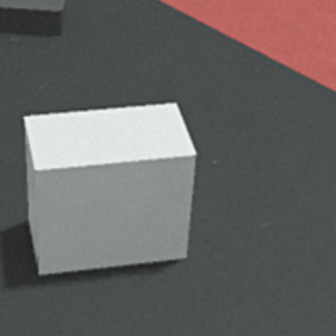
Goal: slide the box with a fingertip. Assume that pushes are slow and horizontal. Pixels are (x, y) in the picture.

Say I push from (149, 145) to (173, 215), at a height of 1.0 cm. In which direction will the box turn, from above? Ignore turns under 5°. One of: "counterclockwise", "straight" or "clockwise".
clockwise
